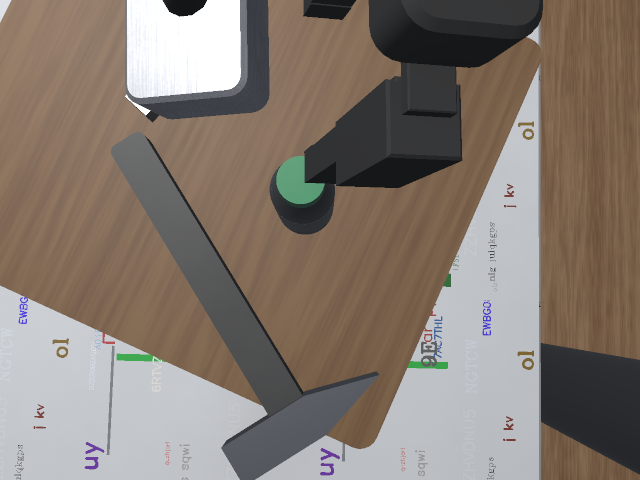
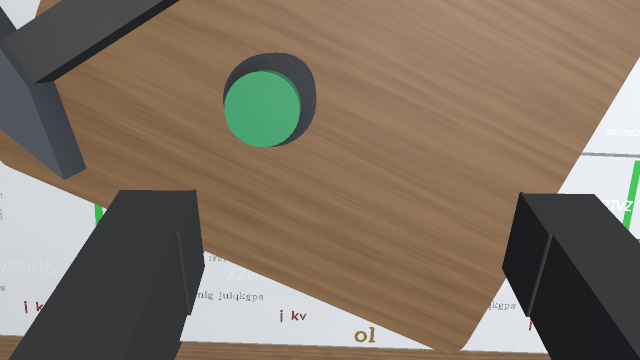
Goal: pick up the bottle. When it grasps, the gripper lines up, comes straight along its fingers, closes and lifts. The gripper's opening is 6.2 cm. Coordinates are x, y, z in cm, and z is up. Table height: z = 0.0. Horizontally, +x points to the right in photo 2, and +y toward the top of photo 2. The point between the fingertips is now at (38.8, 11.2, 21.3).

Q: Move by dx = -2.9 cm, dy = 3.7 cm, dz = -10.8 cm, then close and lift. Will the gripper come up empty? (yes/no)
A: yes

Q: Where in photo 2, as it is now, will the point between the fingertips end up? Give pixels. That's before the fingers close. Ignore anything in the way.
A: (259, 44)

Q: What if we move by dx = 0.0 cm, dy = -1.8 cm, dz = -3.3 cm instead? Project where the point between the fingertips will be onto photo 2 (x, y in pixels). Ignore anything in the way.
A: (345, 250)

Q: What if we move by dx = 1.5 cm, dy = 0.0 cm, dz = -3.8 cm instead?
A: (400, 183)

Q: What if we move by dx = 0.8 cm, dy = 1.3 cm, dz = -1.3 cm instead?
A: (388, 152)

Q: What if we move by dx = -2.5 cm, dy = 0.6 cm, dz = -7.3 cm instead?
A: (262, 139)
